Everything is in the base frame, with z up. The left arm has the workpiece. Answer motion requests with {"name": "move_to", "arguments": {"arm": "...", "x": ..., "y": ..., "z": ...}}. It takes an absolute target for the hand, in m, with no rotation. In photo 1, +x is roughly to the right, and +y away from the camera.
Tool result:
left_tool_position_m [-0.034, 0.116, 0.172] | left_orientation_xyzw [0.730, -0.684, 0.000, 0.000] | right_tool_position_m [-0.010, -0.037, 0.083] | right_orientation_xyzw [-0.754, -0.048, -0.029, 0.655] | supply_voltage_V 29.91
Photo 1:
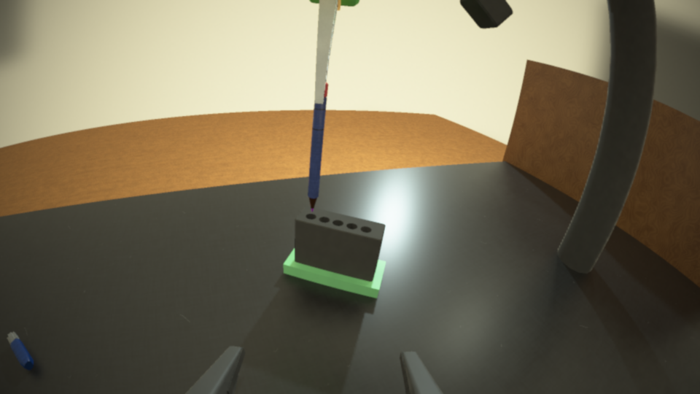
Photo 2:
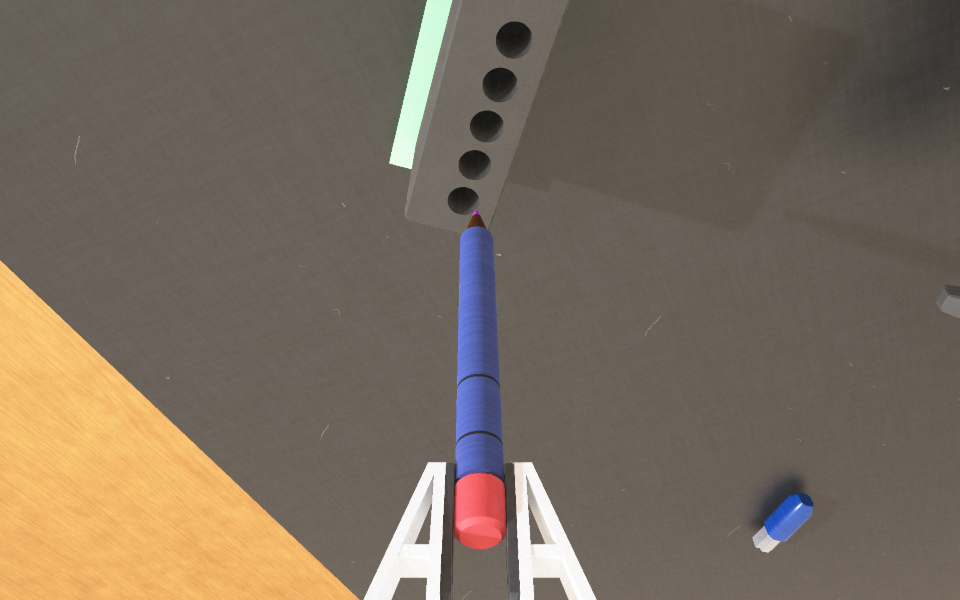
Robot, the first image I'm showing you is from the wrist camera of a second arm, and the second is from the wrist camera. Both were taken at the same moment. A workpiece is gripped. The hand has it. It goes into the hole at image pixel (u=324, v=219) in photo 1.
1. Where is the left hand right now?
[-0.034, 0.116, 0.172]

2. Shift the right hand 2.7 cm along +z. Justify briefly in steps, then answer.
Now at [-0.010, -0.037, 0.083]
Move by [0.000, 0.000, 0.027]
x: -0.010 + 0.000 = -0.010
y: -0.037 + 0.000 = -0.037
z: 0.083 + 0.027 = 0.110
So: {"name": "move_to", "arguments": {"arm": "right", "x": -0.010, "y": -0.037, "z": 0.110}}
